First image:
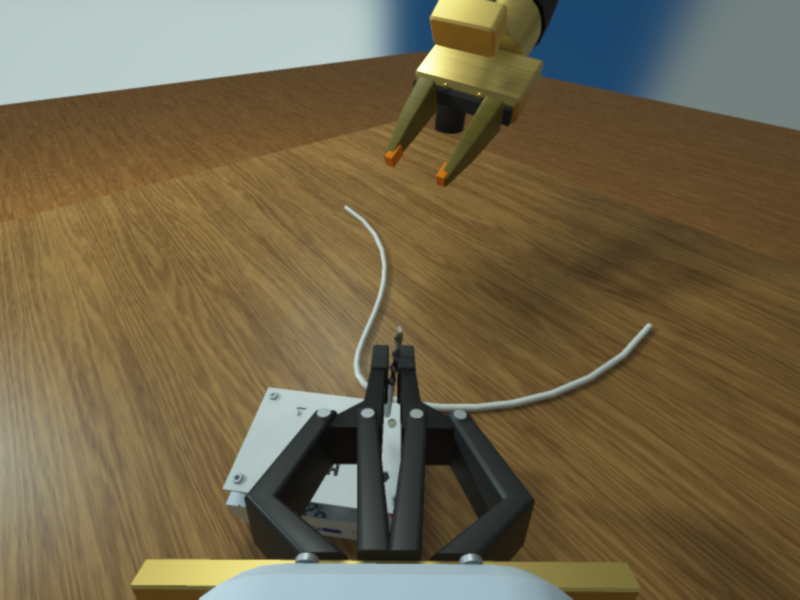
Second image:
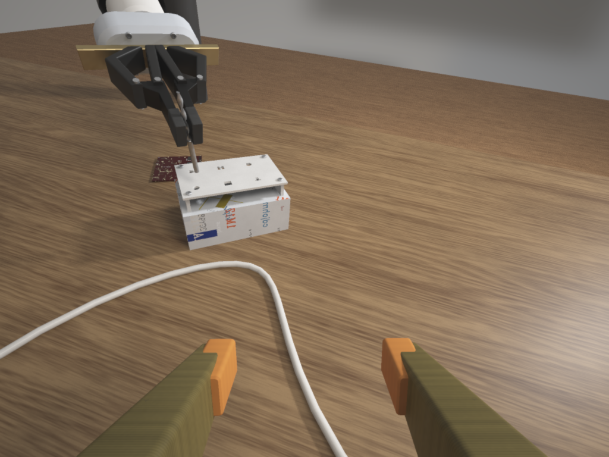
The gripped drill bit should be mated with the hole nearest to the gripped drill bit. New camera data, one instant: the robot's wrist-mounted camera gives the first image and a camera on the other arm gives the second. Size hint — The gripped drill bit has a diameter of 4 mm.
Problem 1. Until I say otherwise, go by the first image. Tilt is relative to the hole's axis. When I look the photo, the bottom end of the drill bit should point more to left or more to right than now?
right
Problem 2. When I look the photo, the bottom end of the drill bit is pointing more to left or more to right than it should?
left
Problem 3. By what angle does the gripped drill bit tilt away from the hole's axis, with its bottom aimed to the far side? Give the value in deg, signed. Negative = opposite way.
-4
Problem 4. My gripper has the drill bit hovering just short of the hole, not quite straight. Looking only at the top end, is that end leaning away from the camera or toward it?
Away from the camera.
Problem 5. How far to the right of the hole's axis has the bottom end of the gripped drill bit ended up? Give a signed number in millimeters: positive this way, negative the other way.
-3
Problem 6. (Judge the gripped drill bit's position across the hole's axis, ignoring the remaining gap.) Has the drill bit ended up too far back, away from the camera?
No
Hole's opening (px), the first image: [392, 423]
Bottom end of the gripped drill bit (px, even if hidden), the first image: [386, 414]
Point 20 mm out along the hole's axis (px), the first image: [392, 405]
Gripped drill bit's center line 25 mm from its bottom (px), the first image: [390, 387]
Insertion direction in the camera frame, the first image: [-0.02, 0.72, 0.69]
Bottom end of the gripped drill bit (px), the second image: [197, 172]
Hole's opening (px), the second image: [196, 187]
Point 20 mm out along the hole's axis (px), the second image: [192, 167]
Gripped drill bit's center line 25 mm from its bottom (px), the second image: [190, 145]
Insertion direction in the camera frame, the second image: [-0.08, 0.77, 0.63]
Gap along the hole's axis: 14 mm
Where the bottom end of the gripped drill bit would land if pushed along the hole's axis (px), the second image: [199, 186]
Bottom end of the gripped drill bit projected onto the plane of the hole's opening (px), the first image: [386, 426]
